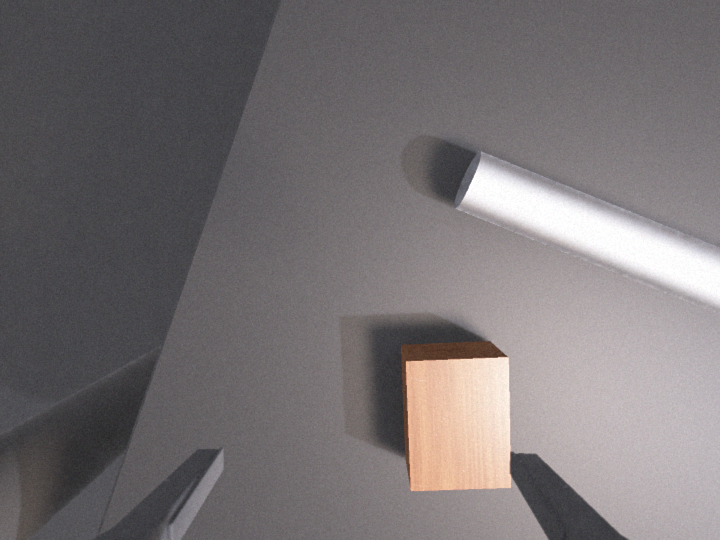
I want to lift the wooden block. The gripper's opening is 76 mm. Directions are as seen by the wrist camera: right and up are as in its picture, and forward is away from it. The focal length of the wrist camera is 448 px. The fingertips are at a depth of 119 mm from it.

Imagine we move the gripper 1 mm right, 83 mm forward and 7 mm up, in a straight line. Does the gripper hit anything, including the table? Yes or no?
No
